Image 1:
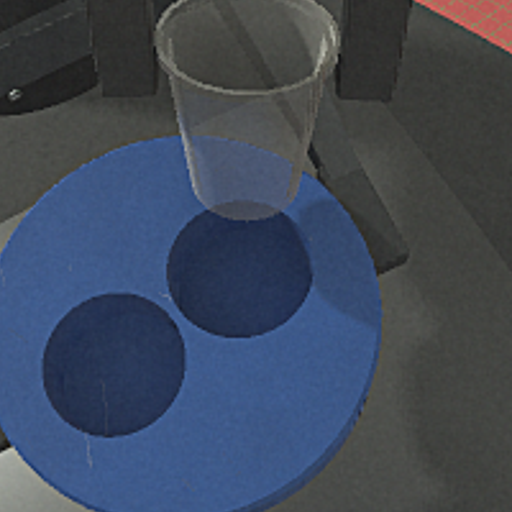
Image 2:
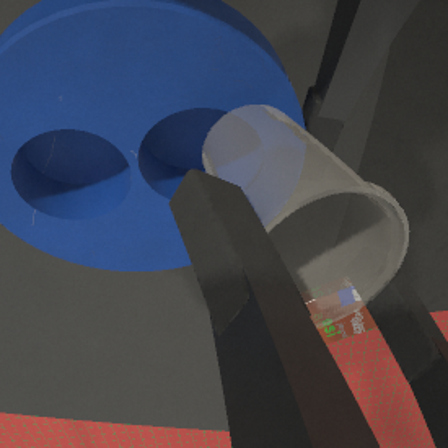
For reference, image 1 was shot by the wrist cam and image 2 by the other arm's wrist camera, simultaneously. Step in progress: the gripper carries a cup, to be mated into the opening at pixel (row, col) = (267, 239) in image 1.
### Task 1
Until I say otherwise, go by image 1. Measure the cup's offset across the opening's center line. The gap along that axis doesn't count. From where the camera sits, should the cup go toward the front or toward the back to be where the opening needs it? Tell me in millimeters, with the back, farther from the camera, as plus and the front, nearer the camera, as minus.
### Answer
-16 mm

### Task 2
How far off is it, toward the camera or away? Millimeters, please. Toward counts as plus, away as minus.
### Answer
-16 mm

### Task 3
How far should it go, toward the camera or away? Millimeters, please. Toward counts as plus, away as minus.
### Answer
+16 mm

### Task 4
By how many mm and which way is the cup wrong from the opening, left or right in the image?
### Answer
6 mm right

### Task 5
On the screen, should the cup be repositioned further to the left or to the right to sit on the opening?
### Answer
It should be repositioned further to the left.

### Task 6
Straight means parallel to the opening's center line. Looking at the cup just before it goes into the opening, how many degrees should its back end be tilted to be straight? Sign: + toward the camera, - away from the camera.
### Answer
+12°

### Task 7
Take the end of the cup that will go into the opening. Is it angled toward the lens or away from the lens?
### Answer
Toward the lens

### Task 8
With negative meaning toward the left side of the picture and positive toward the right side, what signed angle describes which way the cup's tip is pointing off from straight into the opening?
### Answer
-8°

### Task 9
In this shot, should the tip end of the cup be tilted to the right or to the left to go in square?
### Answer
It should be tilted to the right.
